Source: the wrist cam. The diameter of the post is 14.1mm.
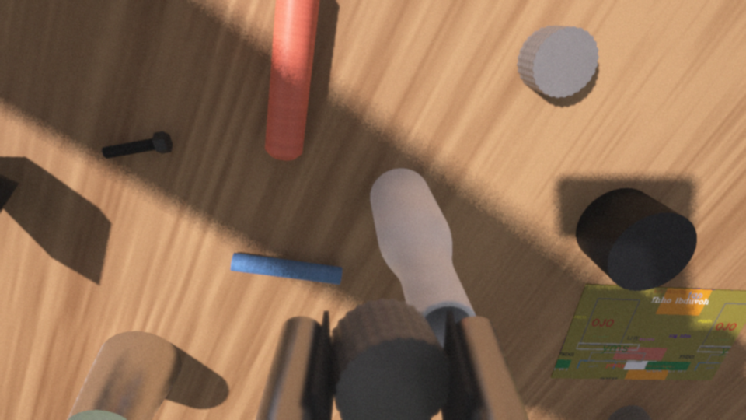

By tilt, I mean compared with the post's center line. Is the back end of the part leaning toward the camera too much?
Yes
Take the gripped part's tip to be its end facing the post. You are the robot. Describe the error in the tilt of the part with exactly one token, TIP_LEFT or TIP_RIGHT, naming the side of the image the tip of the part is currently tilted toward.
TIP_LEFT
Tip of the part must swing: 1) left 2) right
2
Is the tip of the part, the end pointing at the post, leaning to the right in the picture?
No
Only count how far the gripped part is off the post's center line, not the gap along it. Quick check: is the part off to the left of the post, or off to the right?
It's off to the left.
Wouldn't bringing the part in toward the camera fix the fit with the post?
No
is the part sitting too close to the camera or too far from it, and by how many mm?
too close to the camera, 6.8 mm
